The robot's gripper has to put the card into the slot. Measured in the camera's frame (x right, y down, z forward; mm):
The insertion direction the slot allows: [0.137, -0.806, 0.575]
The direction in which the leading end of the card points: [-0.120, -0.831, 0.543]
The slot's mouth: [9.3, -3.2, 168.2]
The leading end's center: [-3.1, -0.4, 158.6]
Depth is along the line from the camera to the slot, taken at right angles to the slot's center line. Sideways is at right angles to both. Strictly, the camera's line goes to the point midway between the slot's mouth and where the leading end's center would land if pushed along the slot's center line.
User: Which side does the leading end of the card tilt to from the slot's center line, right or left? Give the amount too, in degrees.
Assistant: 15 degrees left
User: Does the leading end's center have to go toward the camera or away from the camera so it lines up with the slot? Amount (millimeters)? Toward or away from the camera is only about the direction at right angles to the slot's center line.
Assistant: 5 mm away
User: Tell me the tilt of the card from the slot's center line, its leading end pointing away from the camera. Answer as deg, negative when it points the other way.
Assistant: -1
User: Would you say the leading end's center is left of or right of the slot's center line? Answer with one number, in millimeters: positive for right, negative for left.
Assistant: -12
